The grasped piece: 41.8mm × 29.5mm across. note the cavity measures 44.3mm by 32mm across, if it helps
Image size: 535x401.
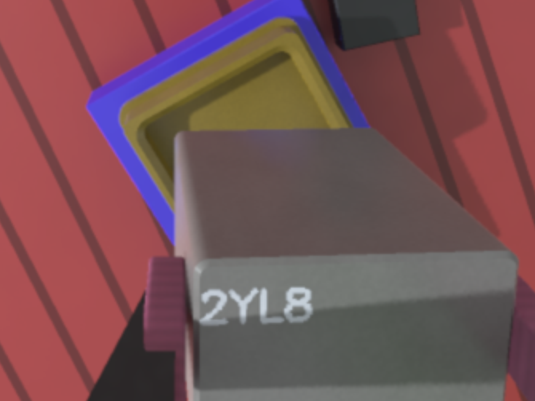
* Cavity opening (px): [242, 141]
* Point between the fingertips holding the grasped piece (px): [324, 283]
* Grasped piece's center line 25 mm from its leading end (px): [302, 253]
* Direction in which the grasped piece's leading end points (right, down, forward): [-0.06, -0.20, 0.98]
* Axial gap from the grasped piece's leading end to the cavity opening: 39.2 mm
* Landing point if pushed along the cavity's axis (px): [253, 134]
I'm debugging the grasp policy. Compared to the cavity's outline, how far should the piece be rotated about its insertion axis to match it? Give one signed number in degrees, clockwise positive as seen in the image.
-30°
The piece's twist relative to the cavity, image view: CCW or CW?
CW
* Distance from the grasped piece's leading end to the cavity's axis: 3.3 mm
